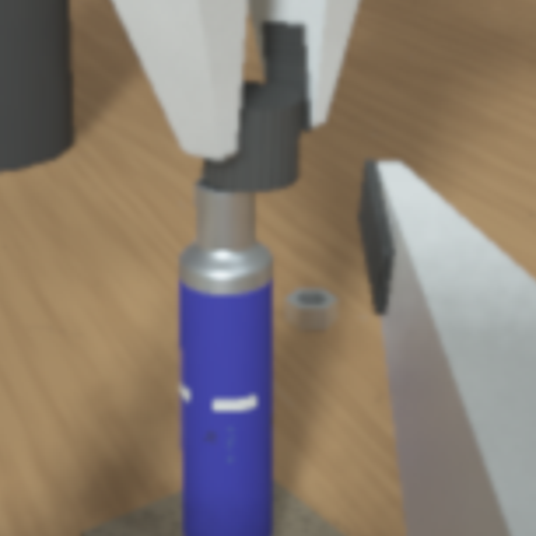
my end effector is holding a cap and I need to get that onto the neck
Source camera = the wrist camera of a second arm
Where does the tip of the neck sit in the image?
[225, 182]

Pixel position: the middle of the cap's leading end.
[250, 175]

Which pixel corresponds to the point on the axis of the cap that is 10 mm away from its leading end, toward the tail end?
[252, 123]

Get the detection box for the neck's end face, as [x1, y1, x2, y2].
[195, 171, 255, 193]

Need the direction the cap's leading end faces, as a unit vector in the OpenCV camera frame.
[-0.03, 0.97, 0.25]

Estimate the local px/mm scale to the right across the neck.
5.4

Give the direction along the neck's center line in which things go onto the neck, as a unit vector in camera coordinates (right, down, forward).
[0.01, 0.97, 0.23]

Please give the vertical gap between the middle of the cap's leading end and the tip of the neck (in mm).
1 mm

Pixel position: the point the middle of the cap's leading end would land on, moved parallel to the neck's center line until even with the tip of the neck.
[250, 181]

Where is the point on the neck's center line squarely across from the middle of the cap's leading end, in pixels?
[225, 175]

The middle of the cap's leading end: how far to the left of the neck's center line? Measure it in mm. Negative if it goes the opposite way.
-5

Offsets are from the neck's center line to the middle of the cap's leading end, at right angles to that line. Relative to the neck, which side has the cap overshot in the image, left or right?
Right
